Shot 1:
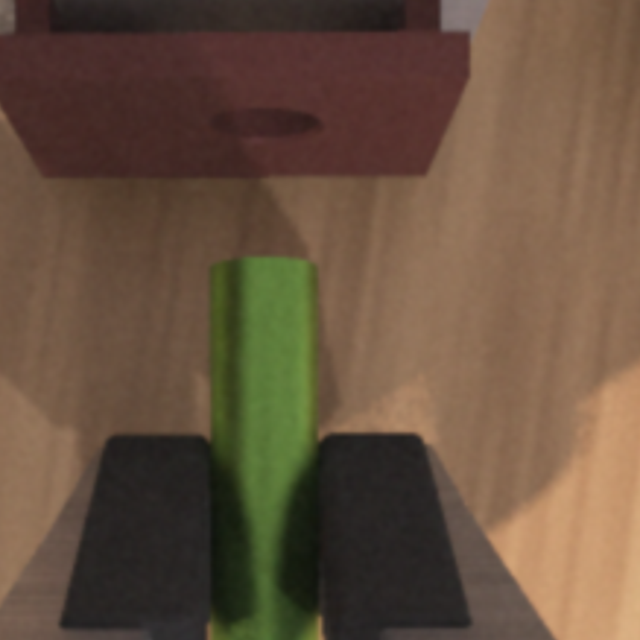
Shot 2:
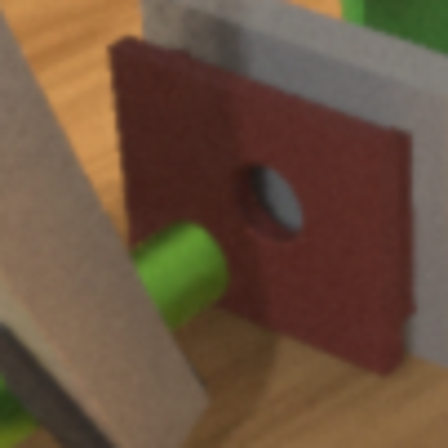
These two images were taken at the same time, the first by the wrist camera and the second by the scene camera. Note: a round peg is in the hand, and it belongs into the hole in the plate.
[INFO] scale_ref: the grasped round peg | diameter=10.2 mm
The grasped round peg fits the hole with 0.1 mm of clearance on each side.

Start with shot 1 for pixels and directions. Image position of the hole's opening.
[262, 127]
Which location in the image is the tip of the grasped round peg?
[263, 267]
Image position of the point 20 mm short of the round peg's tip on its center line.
[264, 481]
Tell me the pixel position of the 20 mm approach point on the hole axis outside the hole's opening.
[264, 341]
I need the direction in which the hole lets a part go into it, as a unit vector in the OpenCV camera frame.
[-0.01, -1.00, 0.02]
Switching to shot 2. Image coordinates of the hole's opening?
[264, 205]
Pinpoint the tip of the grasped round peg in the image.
[194, 261]
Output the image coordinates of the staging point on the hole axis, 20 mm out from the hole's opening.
[153, 283]
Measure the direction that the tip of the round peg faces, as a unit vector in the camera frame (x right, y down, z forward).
[0.58, -0.51, 0.64]
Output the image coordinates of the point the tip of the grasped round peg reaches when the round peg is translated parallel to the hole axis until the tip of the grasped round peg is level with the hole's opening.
[264, 211]
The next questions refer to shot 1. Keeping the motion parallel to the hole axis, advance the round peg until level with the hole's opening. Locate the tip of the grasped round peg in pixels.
[262, 129]
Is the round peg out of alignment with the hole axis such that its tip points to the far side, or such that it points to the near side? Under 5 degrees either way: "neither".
neither
